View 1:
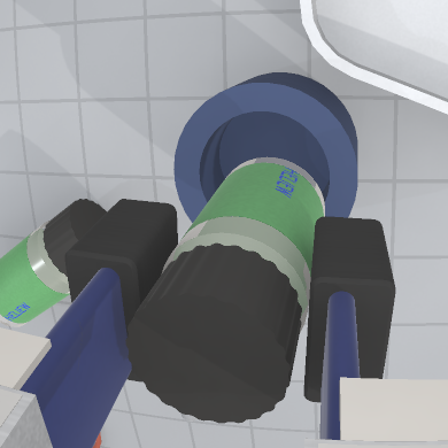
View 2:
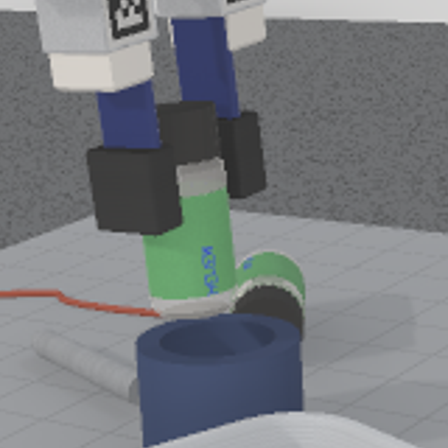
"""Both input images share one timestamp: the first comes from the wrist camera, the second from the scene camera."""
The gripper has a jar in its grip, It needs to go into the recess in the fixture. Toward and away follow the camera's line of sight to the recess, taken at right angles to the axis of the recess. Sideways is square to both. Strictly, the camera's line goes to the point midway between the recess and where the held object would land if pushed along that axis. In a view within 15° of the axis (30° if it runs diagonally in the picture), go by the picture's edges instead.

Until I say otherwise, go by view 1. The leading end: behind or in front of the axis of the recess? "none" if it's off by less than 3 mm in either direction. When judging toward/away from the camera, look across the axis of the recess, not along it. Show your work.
View 1: leading end at (272, 204), recess at (263, 177)
View 2: leading end at (196, 310), recess at (217, 338)
Let g be the gap along the axis, d the offset away from view 1's camera, and s the offset to the right in view 1
s ≈ 4.4 mm
In view 1 it looks 3.6 mm out along the axis: 0.32 g + 0.94 d - 0.06 s = 3.6
In view 2 it looks 7.1 mm out along the axis: 0.95 g + 0.28 d - 0.12 s = 7.1
Solving: g = 7.6 mm, d = 1.5 mm
Answer: none
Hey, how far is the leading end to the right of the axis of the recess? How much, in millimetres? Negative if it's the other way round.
4.4
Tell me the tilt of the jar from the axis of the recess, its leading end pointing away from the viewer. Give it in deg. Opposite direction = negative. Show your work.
If it were straight, the jar would be seen about 21° from end-on
It's seen about 25° from end-on
Its tail end leans 25 - 21 = 4° away from the viewer, so its leading end points toward the viewer
Answer: -4
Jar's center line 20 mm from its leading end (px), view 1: (252, 252)
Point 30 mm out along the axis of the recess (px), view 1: (229, 229)
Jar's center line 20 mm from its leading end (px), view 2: (186, 228)
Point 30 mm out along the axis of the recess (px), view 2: (209, 217)
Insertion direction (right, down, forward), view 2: [0.08, 0.95, 0.31]
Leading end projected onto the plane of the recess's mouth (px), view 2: (198, 340)
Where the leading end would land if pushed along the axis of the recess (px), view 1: (278, 193)
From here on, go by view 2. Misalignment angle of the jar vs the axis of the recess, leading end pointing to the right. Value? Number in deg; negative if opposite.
3
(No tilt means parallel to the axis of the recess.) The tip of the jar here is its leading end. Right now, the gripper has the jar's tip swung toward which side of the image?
Right
